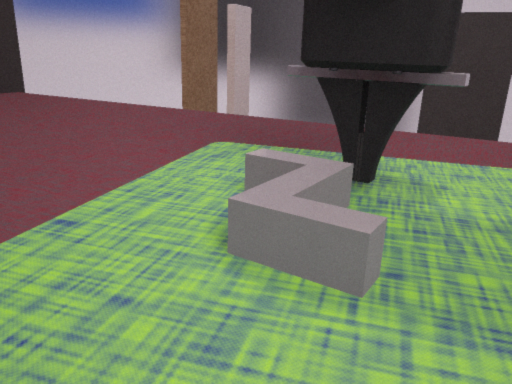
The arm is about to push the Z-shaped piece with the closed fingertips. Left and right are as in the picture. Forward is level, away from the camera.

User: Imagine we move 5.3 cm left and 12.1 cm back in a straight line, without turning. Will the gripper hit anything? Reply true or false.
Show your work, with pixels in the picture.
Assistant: Path of the gripper's tip: (358, 180) to (276, 285)
Height above the table: 0.4 cm to 0.4 cm
After 3.1 cm, a finger hits the Z-shaped piece at (353, 163).
Answer: true
